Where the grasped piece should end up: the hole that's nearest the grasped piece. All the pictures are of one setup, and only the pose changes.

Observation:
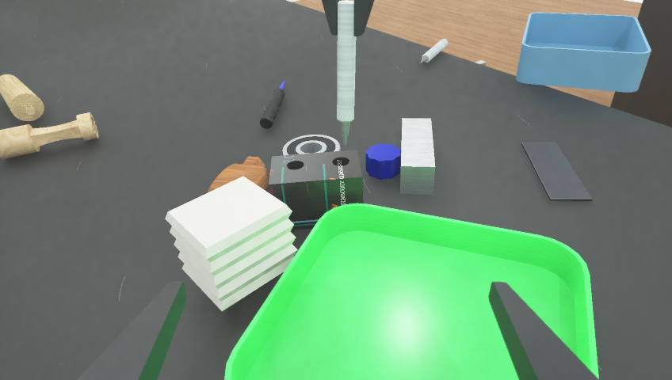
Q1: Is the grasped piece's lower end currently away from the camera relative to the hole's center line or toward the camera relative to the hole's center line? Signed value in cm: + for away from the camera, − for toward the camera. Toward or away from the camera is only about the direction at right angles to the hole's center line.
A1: 0.04
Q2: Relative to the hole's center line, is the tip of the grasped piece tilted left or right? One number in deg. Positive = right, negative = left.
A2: -4
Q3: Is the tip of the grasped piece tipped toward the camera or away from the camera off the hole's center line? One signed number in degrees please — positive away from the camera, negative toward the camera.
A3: -8
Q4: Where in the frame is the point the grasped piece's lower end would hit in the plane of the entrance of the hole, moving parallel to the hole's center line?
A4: (345, 160)
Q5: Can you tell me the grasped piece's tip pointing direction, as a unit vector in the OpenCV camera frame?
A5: [-0.01, 0.89, 0.45]
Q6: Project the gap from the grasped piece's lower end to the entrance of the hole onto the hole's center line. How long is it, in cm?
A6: 1.11 cm

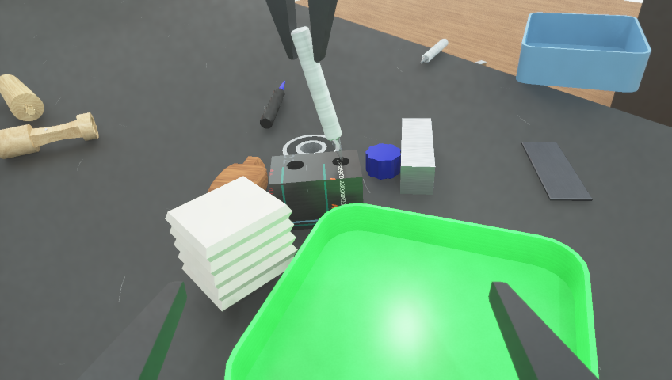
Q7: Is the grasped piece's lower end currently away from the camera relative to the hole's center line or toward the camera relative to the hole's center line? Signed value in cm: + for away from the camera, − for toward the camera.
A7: 0.03
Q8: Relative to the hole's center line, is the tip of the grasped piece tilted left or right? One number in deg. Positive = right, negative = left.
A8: 14
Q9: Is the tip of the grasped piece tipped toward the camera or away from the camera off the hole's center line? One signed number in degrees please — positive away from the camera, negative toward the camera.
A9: -6
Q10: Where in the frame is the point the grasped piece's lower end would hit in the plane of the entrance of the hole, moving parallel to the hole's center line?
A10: (342, 161)
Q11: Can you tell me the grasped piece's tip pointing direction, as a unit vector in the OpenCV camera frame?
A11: [0.29, 0.84, 0.46]
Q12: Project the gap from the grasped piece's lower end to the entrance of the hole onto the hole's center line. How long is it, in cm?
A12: 0.03 cm

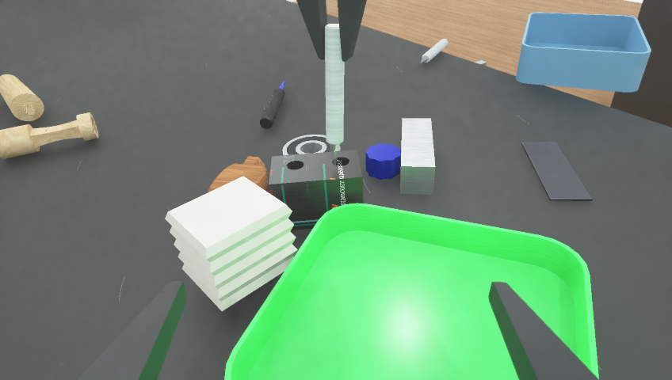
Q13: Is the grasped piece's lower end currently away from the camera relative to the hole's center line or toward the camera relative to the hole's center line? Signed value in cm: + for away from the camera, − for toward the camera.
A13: -0.90
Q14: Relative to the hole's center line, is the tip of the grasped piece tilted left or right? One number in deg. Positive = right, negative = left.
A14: -3
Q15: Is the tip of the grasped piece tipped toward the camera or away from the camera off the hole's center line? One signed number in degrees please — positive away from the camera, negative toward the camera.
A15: -3
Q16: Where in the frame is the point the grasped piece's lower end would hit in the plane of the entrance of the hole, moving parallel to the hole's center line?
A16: (334, 169)
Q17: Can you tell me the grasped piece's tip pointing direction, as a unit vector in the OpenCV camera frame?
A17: [0.00, 0.86, 0.52]
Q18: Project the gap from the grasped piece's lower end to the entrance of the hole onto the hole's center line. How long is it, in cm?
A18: 0.20 cm

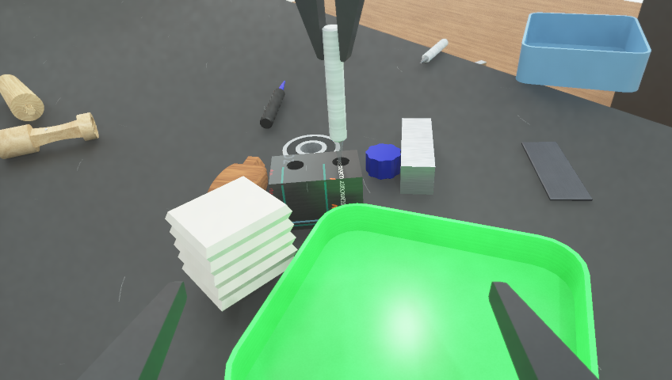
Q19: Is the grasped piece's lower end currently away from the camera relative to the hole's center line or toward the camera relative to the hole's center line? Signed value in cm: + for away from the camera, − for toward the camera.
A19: -0.15
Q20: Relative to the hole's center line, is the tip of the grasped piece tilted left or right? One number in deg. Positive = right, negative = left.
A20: 0
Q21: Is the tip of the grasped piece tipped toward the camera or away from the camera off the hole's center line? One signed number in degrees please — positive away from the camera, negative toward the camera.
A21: 0
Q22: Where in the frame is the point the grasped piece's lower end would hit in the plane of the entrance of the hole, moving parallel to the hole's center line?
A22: (339, 162)
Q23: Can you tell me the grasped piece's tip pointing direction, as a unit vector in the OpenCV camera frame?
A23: [0.05, 0.82, 0.56]
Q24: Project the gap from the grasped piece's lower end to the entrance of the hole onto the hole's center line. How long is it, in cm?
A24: 0.03 cm

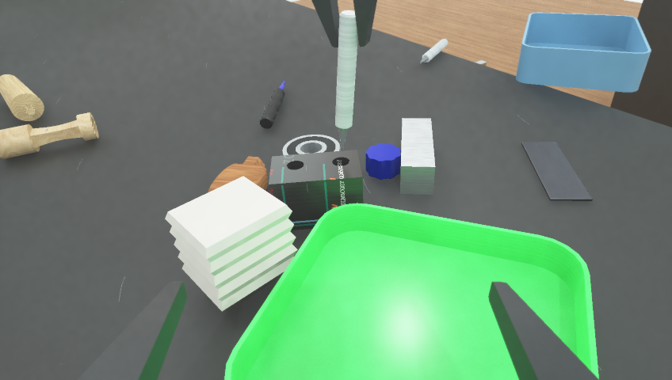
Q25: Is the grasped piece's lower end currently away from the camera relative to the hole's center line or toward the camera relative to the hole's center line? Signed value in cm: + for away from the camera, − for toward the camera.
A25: 0.30
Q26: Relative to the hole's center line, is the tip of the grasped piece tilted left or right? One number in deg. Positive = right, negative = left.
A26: -5
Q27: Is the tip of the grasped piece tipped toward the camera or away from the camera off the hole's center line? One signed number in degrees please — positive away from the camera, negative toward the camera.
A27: 3
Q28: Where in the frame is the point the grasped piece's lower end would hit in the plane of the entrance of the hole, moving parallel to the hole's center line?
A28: (342, 159)
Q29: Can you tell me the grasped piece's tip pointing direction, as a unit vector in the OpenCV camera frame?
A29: [-0.04, 0.80, 0.60]
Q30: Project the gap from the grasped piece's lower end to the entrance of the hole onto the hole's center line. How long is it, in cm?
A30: 0.74 cm

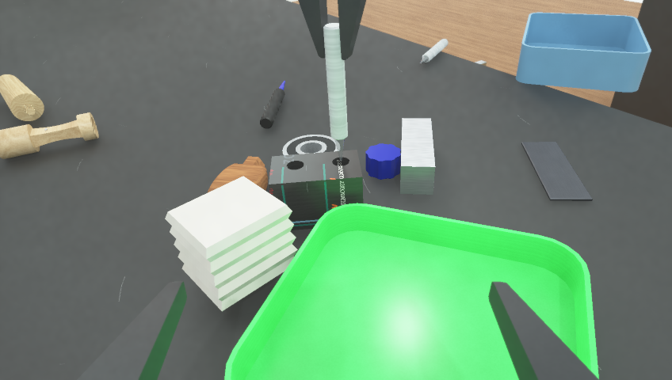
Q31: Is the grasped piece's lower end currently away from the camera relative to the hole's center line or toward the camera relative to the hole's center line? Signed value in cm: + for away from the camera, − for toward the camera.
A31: 0.00
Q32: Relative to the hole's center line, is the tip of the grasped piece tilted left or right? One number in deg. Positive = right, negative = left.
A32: 0
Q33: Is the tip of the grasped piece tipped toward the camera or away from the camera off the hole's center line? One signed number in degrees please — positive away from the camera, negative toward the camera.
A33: 0
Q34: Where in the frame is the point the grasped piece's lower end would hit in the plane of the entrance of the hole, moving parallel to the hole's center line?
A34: (340, 161)
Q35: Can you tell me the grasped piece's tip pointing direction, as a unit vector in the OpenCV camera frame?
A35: [0.06, 0.82, 0.56]
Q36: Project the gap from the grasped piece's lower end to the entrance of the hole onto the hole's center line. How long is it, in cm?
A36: 0.08 cm

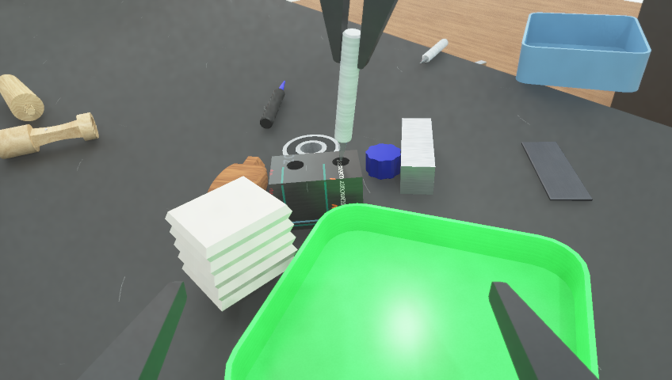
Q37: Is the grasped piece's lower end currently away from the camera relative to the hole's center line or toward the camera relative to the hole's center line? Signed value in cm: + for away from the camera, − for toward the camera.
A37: -0.14
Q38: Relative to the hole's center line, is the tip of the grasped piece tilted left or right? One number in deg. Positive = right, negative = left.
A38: -7
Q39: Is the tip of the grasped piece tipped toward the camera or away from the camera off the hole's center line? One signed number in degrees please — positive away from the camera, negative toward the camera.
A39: 9
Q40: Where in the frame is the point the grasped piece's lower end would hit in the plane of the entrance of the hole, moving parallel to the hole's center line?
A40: (340, 162)
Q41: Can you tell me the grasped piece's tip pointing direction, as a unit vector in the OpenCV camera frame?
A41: [-0.07, 0.73, 0.68]
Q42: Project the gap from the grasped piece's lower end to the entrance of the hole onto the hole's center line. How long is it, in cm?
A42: 0.18 cm
